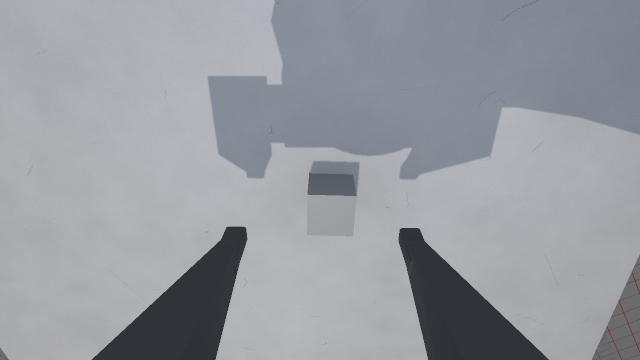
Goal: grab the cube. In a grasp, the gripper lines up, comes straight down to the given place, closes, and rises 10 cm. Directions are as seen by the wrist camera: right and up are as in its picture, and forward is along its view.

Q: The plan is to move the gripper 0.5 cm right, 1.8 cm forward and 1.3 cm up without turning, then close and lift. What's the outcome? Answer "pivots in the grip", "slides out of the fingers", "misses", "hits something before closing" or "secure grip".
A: secure grip

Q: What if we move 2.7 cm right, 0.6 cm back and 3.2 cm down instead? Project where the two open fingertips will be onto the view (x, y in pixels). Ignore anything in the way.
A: [305, 311] and [464, 312]

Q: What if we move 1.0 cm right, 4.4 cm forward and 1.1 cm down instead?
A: [279, 241] and [398, 242]

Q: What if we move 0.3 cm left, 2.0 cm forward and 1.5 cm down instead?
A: [248, 256] and [383, 257]

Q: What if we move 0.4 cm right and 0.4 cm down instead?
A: [255, 242] and [407, 243]

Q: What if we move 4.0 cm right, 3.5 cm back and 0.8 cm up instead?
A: [340, 227] and [536, 228]

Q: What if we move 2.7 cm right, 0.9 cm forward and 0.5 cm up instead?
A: [308, 219] and [452, 220]

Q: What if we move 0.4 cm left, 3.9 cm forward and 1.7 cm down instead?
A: [254, 252] and [376, 253]

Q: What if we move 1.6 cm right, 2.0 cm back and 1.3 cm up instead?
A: [278, 208] and [452, 209]
